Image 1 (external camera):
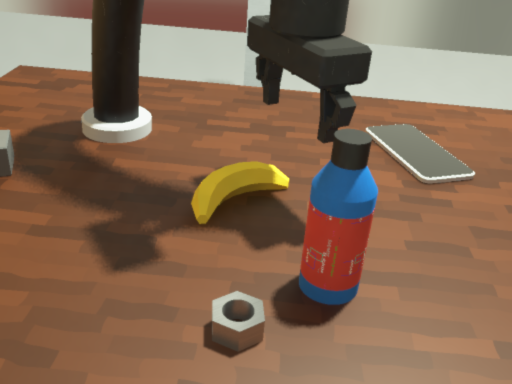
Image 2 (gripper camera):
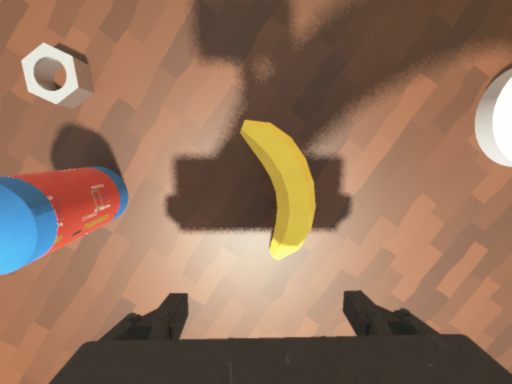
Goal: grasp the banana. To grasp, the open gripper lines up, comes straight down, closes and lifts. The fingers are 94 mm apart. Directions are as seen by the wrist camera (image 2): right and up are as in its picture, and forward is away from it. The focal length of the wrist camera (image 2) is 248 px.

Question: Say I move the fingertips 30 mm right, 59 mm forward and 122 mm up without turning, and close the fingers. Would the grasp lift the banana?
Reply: No.

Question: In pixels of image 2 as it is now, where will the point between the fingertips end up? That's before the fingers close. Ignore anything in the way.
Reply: [299, 127]

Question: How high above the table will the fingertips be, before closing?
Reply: 12 mm
